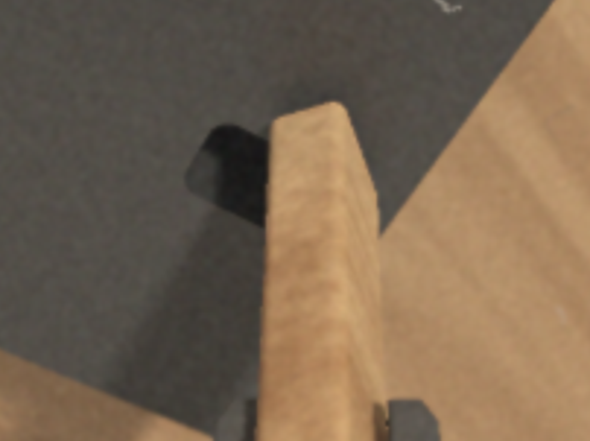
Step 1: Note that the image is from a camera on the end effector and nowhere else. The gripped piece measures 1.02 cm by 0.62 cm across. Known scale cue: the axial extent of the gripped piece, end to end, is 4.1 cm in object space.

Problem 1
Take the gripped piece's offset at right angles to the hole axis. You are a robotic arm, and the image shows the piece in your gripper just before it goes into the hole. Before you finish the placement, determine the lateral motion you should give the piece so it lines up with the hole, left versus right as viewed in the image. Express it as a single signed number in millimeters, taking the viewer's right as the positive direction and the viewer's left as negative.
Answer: -5 mm

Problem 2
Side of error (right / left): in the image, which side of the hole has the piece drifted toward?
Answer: Right

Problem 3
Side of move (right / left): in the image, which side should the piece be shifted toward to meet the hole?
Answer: Left

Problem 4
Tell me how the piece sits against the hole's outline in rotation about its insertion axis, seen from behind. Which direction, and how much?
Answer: Clockwise, 41 degrees

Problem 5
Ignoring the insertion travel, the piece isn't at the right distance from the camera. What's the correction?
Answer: Move it farther from the camera.

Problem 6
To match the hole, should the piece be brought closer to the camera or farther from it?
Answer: Farther
